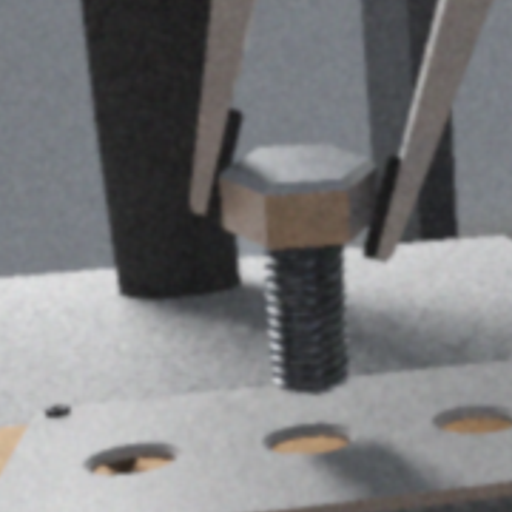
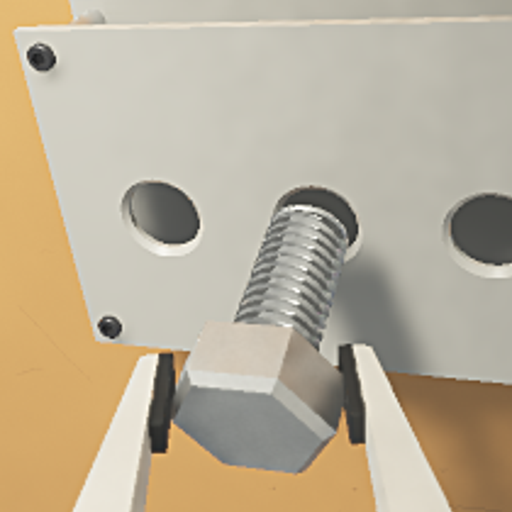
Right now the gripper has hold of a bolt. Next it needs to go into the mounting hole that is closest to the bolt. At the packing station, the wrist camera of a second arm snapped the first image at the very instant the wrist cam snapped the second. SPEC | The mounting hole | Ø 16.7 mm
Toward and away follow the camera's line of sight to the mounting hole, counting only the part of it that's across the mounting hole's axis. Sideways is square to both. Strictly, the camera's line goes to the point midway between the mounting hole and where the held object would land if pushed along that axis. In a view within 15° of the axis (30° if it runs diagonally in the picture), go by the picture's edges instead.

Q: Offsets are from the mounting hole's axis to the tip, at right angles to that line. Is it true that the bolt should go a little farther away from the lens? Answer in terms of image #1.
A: No
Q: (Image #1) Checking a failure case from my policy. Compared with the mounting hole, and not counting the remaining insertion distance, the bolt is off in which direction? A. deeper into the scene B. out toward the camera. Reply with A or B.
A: A
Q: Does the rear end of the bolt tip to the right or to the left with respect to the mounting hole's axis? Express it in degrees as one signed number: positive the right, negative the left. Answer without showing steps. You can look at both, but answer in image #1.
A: +1.6
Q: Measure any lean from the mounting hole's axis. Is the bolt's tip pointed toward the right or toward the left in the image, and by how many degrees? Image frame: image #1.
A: Toward the left, 1.6°
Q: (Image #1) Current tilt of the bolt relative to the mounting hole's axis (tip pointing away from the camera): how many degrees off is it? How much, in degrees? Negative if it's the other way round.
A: +13.2
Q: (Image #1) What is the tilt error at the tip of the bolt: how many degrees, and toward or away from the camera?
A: 13.2° away from the camera
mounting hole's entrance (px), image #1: (309, 437)
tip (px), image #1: (311, 378)
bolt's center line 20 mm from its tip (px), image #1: (305, 287)
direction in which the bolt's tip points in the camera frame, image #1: [0.01, 0.86, 0.52]
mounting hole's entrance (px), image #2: (317, 227)
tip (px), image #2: (309, 233)
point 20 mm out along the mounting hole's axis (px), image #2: (289, 282)
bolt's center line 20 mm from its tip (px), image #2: (283, 313)
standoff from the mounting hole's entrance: 11 mm
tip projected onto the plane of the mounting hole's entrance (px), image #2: (323, 205)
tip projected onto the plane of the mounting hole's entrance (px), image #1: (316, 429)
